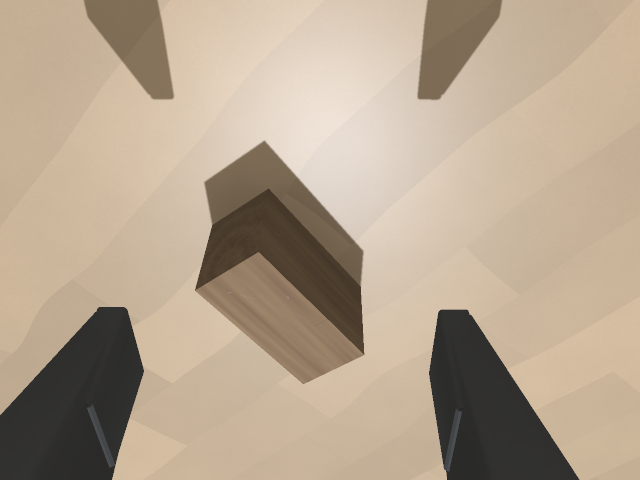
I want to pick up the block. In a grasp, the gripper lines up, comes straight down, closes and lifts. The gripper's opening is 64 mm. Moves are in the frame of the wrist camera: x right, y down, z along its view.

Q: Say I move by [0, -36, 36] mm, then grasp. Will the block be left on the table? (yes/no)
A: yes

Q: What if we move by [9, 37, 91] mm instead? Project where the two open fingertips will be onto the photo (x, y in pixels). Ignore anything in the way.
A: [235, 400] and [411, 402]

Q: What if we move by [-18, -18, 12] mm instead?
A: [77, 254] and [348, 255]
